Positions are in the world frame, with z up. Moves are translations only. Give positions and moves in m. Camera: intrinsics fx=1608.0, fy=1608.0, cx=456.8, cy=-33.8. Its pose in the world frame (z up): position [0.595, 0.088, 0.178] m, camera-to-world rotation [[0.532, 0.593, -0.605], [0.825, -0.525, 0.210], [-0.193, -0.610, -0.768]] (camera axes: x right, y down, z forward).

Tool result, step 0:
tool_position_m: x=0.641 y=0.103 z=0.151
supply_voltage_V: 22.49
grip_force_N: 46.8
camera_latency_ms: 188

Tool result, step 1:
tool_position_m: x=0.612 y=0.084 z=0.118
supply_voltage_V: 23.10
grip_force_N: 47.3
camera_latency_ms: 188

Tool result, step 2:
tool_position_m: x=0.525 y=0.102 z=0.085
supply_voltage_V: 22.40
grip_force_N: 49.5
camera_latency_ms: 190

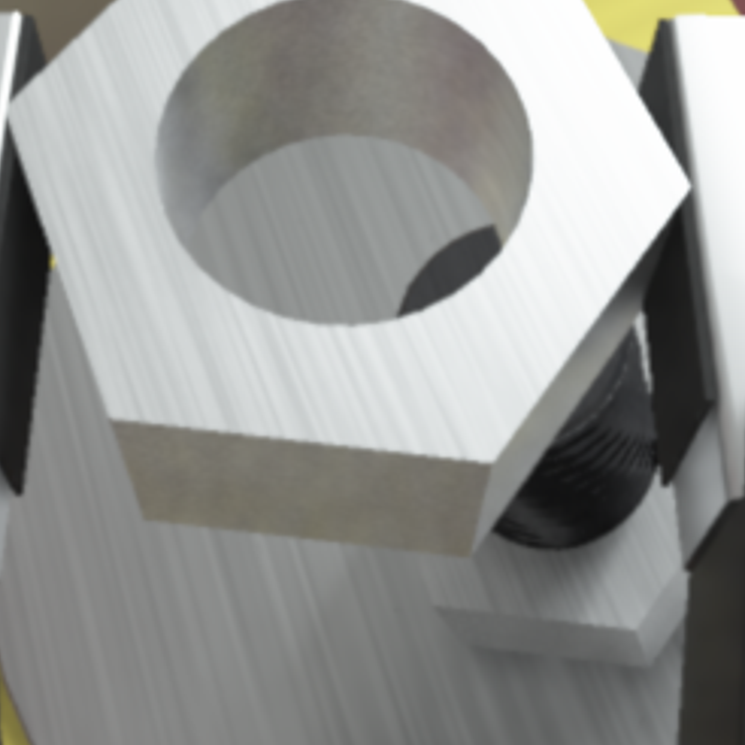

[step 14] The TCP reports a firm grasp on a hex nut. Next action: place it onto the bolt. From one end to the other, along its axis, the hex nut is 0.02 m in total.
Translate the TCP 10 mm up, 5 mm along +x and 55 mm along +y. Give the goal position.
x=0.530 y=0.157 z=0.095

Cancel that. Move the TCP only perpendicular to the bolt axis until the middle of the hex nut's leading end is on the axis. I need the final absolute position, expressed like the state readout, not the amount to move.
x=0.521 y=0.114 z=0.086

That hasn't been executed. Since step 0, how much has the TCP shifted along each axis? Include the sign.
x=-0.116 y=-0.001 z=-0.066
